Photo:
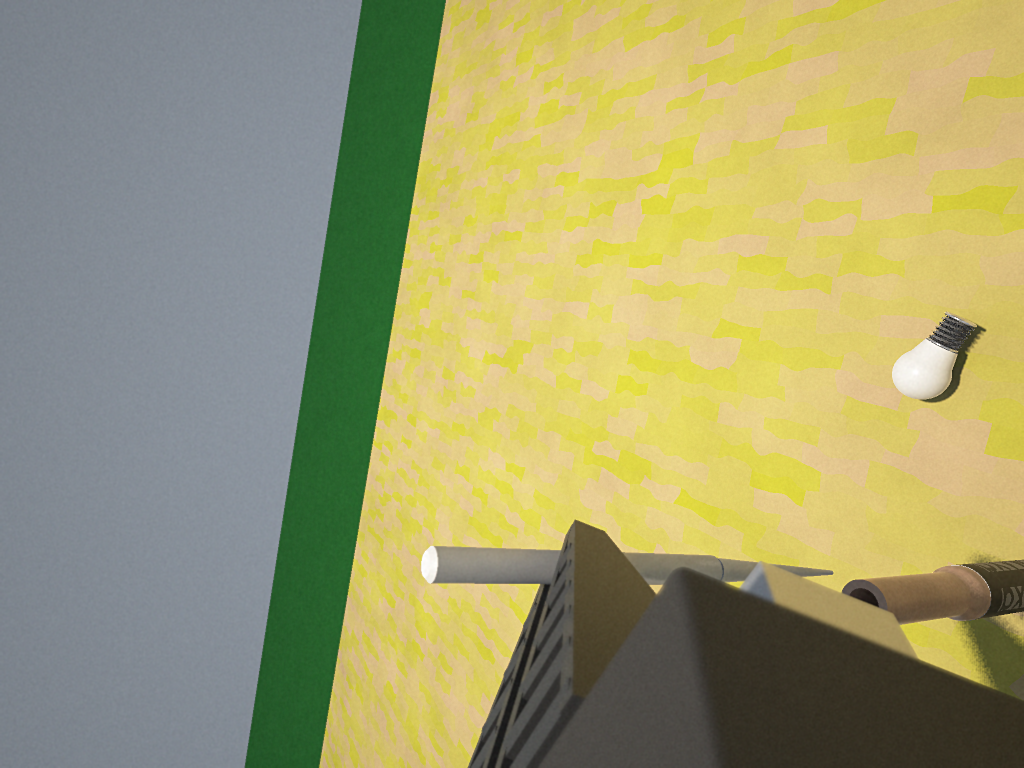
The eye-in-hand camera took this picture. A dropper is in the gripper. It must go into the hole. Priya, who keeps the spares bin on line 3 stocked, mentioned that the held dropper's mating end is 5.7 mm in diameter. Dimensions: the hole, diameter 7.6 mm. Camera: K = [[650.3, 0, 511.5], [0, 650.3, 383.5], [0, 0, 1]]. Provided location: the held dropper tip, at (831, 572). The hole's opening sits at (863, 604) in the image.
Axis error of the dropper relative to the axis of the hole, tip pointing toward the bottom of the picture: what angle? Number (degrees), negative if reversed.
4
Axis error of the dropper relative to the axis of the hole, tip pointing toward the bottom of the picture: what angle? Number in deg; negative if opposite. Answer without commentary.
4
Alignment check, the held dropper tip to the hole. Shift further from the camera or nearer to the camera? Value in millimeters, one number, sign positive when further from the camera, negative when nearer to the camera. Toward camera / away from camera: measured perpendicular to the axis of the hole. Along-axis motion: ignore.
-6.1
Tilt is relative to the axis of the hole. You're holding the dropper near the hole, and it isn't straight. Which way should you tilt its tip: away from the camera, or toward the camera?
away
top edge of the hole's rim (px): (859, 588)
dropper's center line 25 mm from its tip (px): (760, 571)
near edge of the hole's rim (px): (878, 603)
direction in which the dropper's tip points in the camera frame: [0.89, 0.14, 0.44]
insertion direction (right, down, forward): [0.85, 0.11, 0.52]
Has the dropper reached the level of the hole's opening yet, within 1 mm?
yes
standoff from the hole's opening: 0.2 mm
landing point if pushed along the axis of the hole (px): (831, 572)
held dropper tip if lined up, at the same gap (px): (862, 604)
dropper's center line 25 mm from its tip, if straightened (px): (768, 577)
